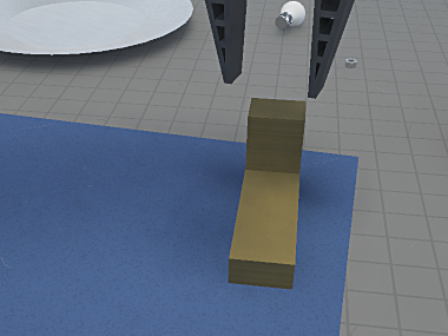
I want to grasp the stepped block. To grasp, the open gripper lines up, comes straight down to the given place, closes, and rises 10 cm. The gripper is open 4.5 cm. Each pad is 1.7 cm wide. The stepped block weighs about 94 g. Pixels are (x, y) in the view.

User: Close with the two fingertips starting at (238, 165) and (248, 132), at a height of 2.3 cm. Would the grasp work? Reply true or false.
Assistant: true
